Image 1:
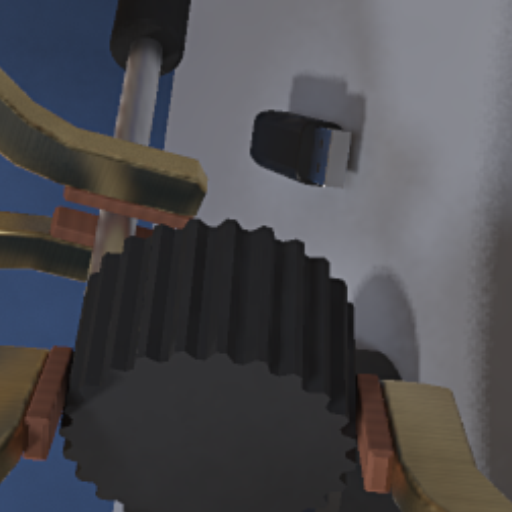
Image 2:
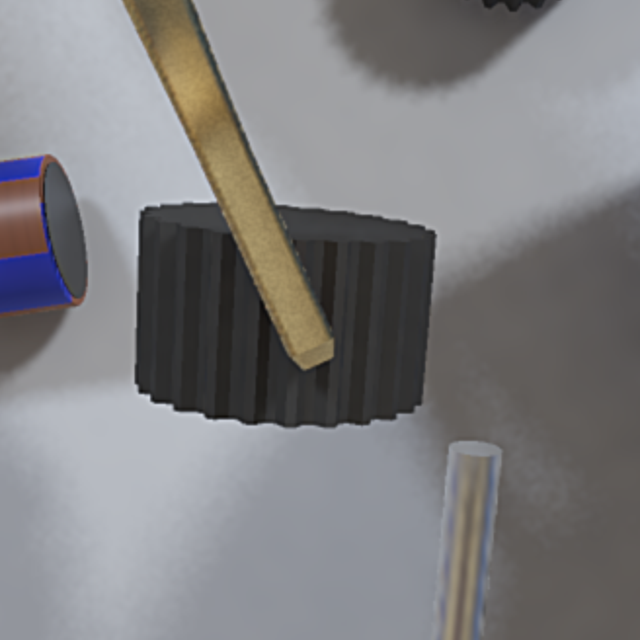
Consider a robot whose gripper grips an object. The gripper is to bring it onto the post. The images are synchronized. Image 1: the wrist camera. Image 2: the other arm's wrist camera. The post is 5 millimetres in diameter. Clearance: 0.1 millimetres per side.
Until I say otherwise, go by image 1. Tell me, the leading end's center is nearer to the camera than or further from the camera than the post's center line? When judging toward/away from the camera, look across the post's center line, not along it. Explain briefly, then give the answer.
Image 1: leading end at [218, 314], post at [88, 392]
Image 2: leading end at [280, 389], post at [475, 448]
Let g be the gap along the axis, d the offset away from image 1's camera, and s the offset to the right in image 1
s ≈ 13.0 mm
In image 1 it looks -10.0 mm out along the axis: 0.79 g + 0.61 d - 0.03 s = -10.0
In image 2 it looks -20.1 mm across the axis (right is positive): 0.98 d - 0.21 s = -20.1
Solving: g = 1.5 mm, d = -17.7 mm
So: nearer
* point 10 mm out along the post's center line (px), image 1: [75, 466]
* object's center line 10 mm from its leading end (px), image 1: [211, 391]
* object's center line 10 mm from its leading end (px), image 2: [286, 291]
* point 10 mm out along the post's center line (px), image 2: [486, 343]
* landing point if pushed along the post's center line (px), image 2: [279, 404]
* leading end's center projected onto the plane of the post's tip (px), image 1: [219, 303]
